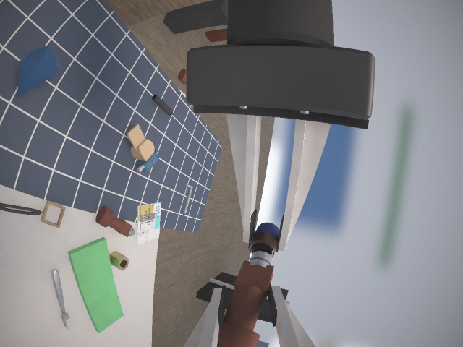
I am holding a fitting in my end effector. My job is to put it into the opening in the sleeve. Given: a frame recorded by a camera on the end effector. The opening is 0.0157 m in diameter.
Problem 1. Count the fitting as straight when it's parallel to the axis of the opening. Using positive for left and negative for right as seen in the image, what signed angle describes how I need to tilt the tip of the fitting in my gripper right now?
-3°
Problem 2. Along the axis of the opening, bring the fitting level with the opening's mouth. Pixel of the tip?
[265, 248]
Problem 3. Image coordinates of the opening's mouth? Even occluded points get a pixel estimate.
[261, 250]
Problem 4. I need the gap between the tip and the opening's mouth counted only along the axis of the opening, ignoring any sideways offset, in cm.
1.07 cm
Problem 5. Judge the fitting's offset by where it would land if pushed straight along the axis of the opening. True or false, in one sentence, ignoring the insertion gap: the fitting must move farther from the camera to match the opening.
True, it must move farther from the camera.
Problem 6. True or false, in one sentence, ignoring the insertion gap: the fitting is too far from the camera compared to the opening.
False, it is not too far from the camera.
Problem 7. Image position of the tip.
[262, 257]
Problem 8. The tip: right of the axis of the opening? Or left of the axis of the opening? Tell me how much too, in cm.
Right, 0.26 cm
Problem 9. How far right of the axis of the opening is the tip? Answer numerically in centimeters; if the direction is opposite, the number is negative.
0.26
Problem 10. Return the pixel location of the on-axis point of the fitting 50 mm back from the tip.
[239, 321]
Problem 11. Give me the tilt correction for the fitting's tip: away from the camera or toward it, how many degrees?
Away from the camera, 5°
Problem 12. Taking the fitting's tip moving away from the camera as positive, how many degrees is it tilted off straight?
-5°
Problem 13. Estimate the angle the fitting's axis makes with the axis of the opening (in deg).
6 degrees
